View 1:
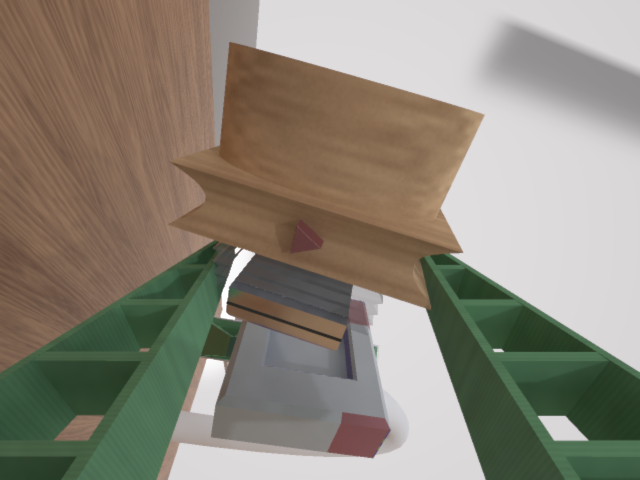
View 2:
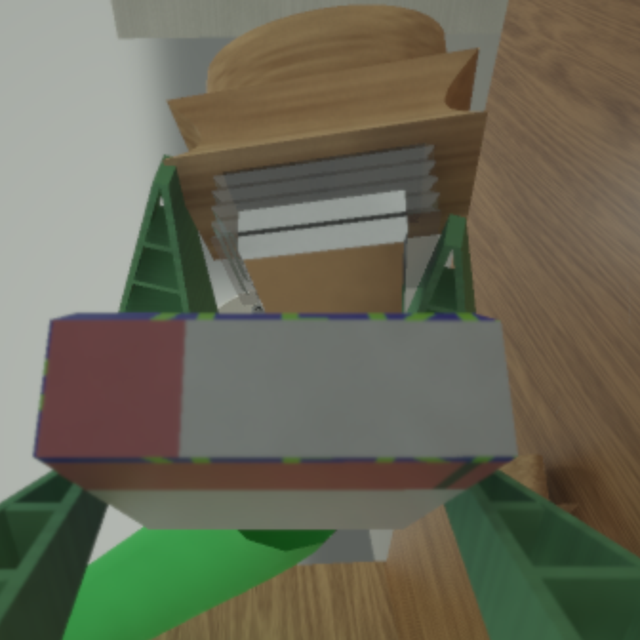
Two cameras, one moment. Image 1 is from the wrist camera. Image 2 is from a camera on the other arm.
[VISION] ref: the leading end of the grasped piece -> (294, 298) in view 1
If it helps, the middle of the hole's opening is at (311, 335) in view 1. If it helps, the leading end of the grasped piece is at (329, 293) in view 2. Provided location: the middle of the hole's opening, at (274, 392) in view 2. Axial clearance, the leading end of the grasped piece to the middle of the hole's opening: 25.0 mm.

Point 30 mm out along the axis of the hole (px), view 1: (332, 269)
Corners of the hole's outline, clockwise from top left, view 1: (276, 300), (346, 314), (354, 377), (264, 363)
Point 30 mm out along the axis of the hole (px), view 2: (274, 232)
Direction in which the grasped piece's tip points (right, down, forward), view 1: [-0.25, 0.86, 0.45]
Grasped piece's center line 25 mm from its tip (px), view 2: (326, 185)
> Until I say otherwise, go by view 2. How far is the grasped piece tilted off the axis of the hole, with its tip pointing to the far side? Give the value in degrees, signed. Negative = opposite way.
0
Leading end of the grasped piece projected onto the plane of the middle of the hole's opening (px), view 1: (279, 357)
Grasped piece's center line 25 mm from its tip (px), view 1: (315, 223)
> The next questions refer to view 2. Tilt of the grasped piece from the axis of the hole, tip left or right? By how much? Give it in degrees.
0°
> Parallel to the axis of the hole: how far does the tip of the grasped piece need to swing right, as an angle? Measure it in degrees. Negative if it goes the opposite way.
0
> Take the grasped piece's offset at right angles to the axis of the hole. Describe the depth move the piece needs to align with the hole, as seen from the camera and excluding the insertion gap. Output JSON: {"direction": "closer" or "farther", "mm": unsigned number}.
{"direction": "closer", "mm": 12.2}
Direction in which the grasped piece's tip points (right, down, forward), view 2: [0.00, 0.96, -0.28]
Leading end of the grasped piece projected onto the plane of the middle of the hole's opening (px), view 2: (333, 416)
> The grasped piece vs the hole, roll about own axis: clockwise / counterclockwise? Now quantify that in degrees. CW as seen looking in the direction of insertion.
Clockwise, 11°
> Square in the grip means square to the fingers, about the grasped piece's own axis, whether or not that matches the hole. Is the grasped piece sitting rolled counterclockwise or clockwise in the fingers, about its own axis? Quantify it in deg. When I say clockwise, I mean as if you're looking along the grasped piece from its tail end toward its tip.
Clockwise, 11°
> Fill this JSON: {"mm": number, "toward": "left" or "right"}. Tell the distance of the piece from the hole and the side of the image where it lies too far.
{"mm": 9.9, "toward": "right"}
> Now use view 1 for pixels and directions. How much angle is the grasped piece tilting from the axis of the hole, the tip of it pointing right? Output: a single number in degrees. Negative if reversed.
0
